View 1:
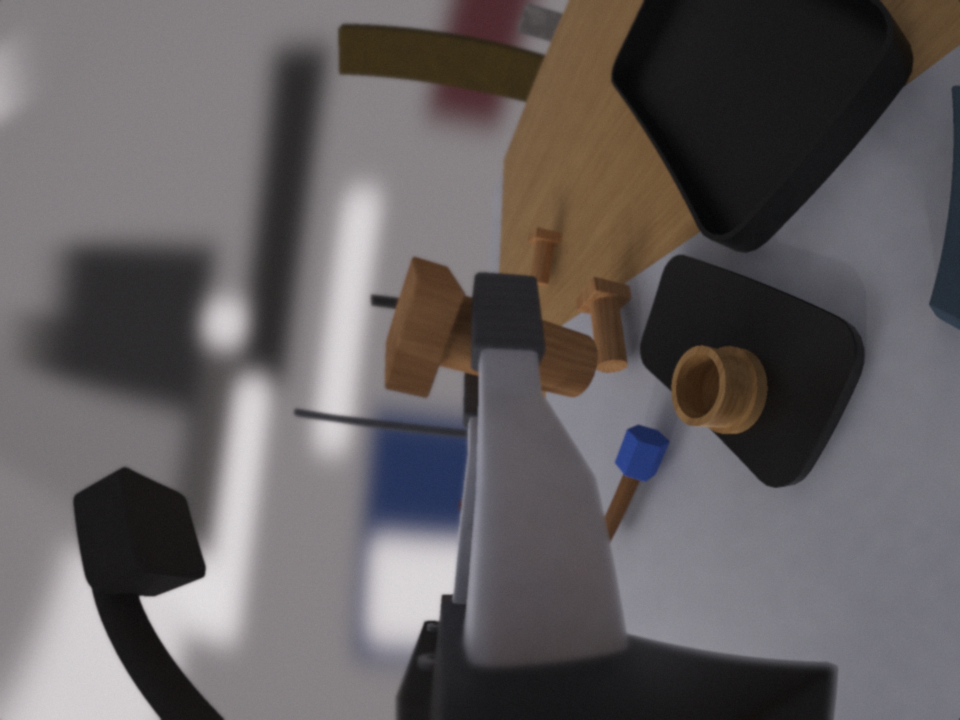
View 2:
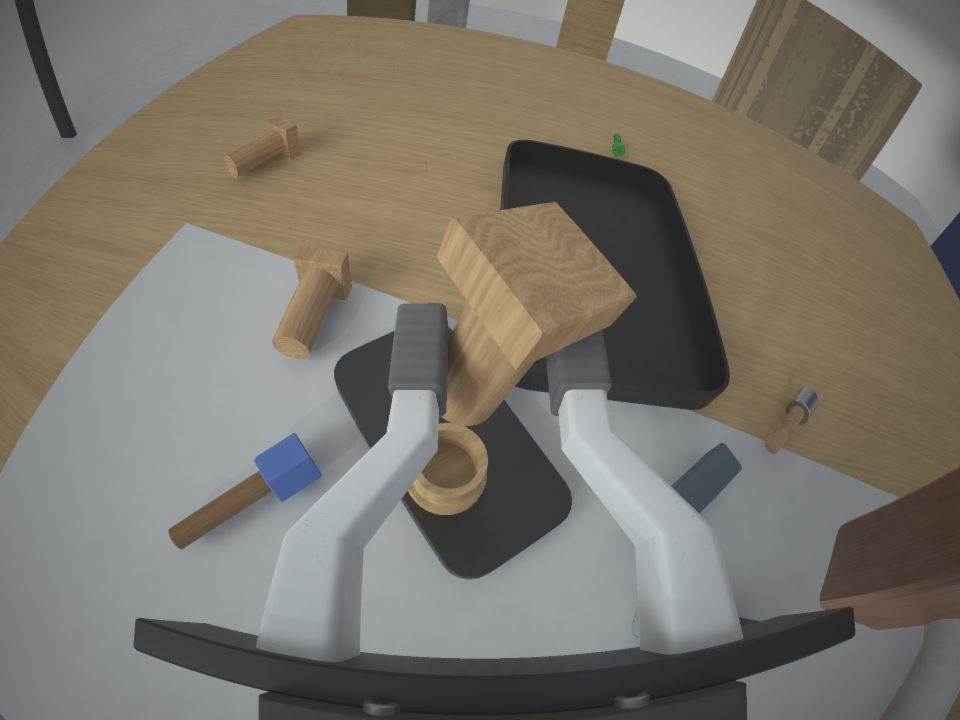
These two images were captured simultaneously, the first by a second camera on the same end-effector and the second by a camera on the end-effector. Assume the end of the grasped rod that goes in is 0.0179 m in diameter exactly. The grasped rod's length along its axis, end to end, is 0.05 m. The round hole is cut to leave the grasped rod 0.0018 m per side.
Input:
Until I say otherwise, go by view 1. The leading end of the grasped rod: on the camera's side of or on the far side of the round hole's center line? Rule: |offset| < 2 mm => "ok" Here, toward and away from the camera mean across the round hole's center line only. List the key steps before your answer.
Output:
View 1: leading end at (577, 365), round hole at (696, 385)
View 2: leading end at (462, 393), round hole at (449, 458)
Let g be the gap along the axis, d the offset away from view 1's camera, and s the offset downward in view 1
s ≈ -1.1 mm
In view 1 it looks 33.2 mm out along the axis: 0.72 g + 0.7 d = 33.2
In view 2 it looks -0.3 mm across the axis (right is positive): -0.92 d - 0.39 s = -0.3
Solving: g = 45.3 mm, d = 0.8 mm
Final answer: ok
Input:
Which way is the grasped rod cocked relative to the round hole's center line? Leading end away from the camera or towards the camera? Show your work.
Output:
If it were straight, the grasped rod would be seen about 64° from end-on
It's seen about 56° from end-on
Its back end leans 64 - 56 = 8° towards the camera, so its leading end points away from the camera
Final answer: away
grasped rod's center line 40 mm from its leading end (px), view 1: (438, 326)
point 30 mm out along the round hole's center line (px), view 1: (624, 376)
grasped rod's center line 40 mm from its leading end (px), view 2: (527, 292)
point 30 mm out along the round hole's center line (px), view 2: (457, 423)
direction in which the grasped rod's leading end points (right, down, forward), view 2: [-0.32, 0.52, 0.79]
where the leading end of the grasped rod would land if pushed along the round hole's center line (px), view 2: (449, 454)
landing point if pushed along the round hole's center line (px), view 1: (695, 382)
